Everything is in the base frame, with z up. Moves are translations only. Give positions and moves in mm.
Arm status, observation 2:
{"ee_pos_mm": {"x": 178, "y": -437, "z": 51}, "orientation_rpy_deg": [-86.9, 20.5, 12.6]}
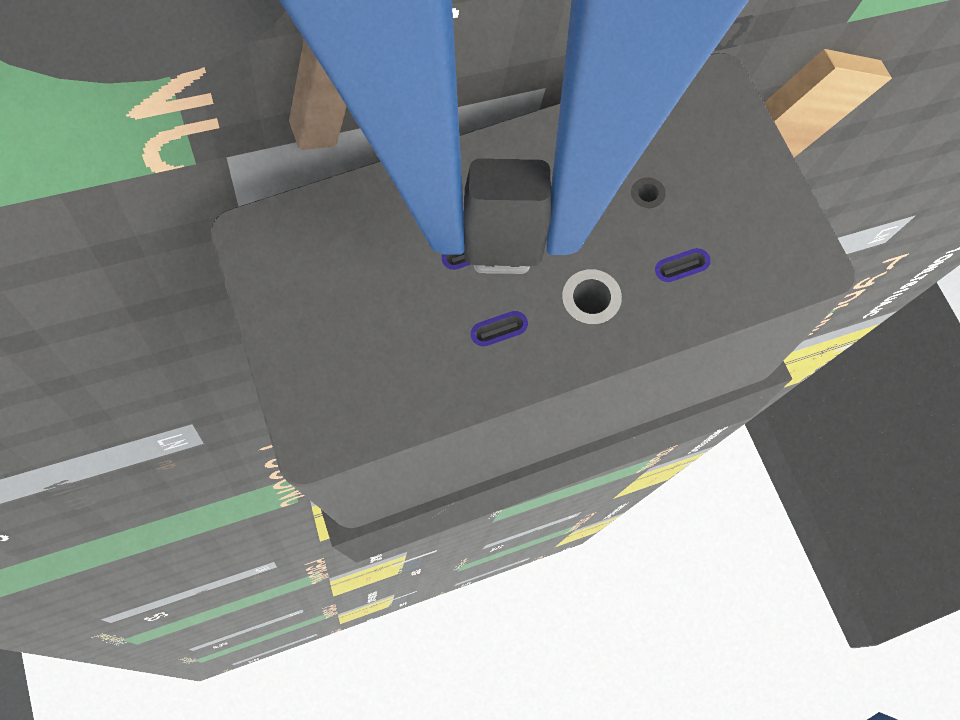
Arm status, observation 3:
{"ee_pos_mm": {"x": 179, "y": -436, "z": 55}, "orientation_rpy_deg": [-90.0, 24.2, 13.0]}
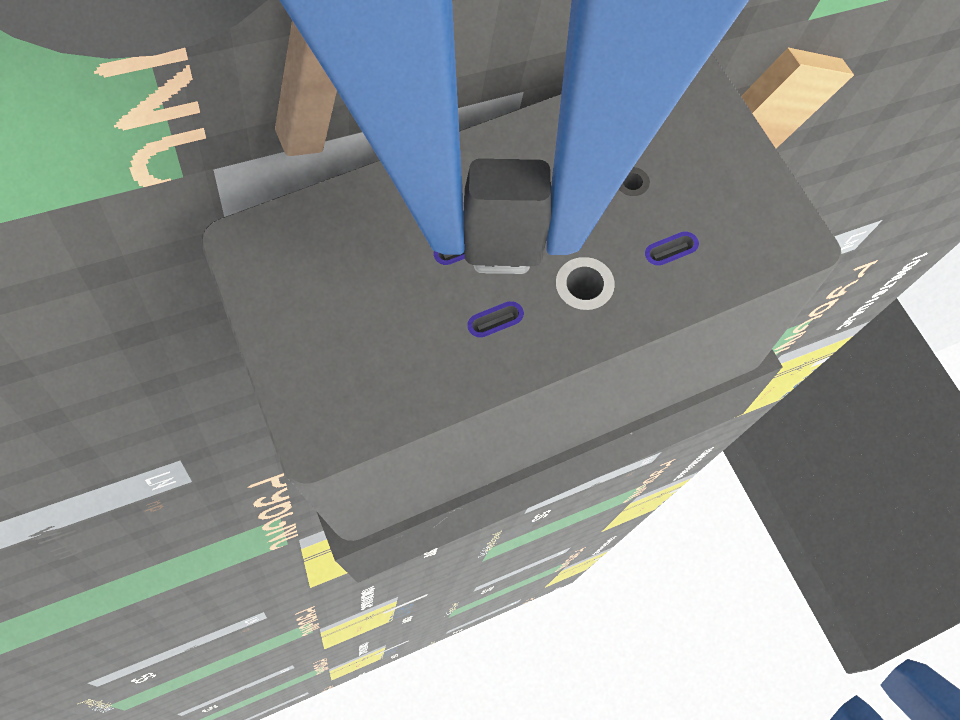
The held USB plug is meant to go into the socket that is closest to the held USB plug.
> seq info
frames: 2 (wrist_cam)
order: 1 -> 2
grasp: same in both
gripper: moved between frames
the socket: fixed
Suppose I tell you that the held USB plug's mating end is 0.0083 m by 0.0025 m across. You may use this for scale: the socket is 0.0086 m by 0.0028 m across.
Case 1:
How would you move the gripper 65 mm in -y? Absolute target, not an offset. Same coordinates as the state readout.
{"x": 179, "y": -501, "z": 55}
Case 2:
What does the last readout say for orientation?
[-90.0, 24.2, 13.0]
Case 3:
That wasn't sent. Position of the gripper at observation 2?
{"x": 178, "y": -437, "z": 51}
